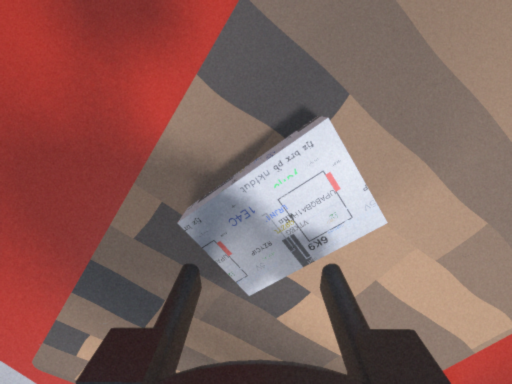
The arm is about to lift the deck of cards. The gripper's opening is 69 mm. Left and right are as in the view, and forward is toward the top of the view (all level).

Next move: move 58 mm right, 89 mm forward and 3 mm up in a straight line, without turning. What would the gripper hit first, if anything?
Nothing
